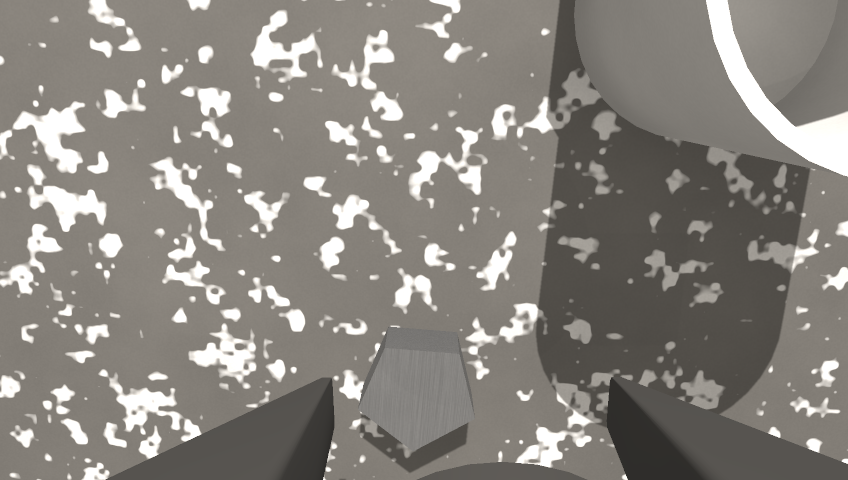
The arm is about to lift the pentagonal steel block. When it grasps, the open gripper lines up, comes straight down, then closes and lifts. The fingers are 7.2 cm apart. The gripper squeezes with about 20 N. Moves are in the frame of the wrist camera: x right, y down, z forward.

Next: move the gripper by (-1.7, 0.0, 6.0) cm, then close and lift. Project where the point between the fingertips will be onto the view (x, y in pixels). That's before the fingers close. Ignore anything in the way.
(411, 356)

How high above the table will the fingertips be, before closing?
0.5 cm

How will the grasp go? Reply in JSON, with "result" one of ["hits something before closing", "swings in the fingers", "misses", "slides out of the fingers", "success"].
{"result": "success"}

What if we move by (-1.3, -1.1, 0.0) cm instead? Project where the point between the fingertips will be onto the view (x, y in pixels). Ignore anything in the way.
(419, 358)

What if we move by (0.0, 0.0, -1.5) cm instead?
(475, 418)
